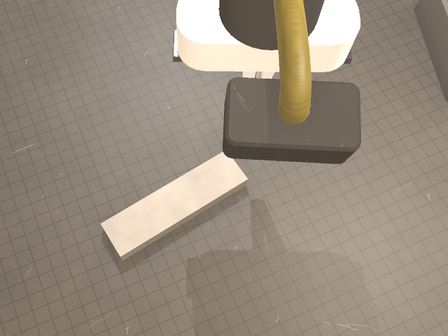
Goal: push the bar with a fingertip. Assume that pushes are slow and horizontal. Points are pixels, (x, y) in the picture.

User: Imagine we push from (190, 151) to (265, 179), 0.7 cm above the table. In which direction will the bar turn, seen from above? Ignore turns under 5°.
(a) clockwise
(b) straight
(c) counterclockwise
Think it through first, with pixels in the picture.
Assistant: In the picture, it goes mostly right.
The center of mass is at (175, 203).
The push's line passes above the center of mass.
Pushing right, above the center of mass, turns it clockwise.
Answer: a
